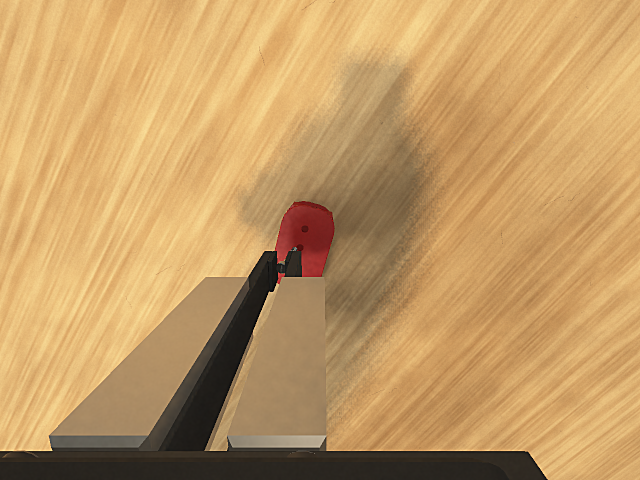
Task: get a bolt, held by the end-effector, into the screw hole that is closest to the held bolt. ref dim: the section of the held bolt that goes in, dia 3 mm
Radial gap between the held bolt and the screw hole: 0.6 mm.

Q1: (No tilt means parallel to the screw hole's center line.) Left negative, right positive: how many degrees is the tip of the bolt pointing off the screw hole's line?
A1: 8°
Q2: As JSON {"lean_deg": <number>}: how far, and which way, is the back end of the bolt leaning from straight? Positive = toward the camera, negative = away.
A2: {"lean_deg": -8}
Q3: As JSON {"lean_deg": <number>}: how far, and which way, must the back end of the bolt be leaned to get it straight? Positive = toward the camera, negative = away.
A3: {"lean_deg": 8}
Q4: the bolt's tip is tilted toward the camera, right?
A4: yes
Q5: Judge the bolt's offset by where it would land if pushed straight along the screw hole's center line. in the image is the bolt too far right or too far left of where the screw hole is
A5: too far left
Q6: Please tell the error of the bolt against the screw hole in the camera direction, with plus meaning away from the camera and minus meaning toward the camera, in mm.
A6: -1 mm
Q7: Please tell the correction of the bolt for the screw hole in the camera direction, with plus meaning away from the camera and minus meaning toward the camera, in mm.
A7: +1 mm
